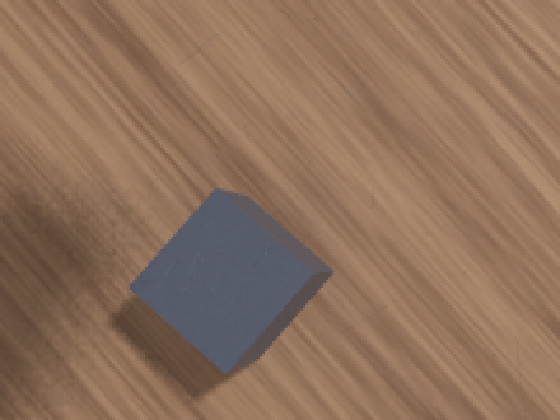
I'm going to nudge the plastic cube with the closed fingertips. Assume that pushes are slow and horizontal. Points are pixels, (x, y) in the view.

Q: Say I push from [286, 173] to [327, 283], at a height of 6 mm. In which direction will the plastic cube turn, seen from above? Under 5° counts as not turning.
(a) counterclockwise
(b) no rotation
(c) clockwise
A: c
